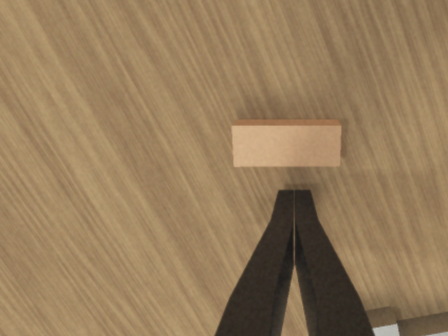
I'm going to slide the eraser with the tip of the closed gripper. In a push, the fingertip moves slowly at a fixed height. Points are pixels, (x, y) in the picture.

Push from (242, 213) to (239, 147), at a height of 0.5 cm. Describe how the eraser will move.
It slides, and turns clockwise by about 30° (seen from above).

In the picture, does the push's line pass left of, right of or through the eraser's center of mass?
Left of it

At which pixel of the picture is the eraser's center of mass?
(286, 142)

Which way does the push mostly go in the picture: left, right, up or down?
up
